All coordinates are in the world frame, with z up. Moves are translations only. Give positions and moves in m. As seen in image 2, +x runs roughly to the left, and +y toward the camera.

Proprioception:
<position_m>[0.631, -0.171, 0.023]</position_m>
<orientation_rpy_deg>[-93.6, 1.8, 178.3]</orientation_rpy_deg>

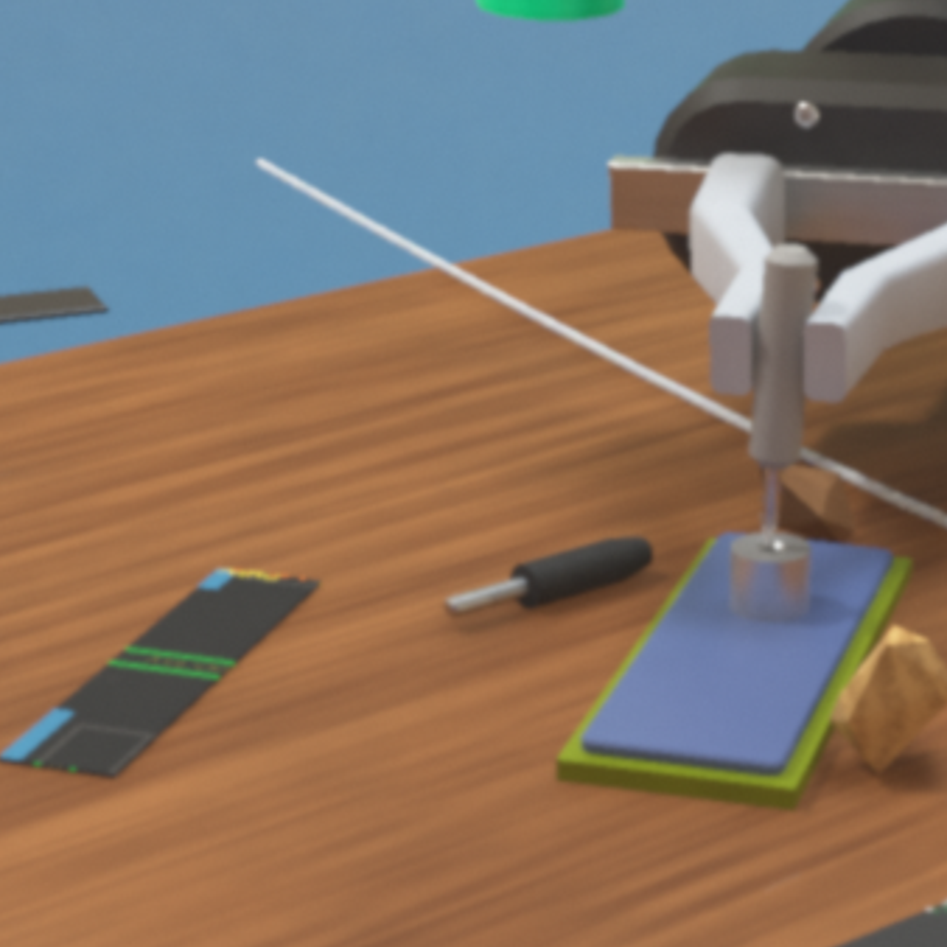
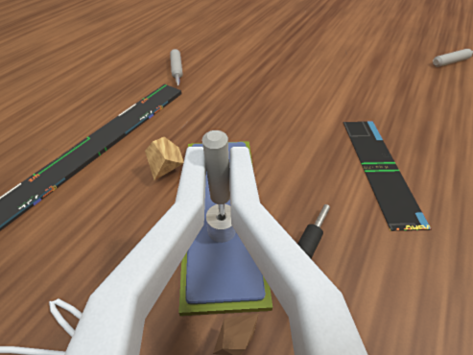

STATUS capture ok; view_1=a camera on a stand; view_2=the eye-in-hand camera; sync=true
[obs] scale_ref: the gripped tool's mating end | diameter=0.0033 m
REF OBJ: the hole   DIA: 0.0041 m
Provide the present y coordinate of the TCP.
-0.171

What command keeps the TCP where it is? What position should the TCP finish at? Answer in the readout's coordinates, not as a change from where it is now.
[0.631, -0.171, 0.023]
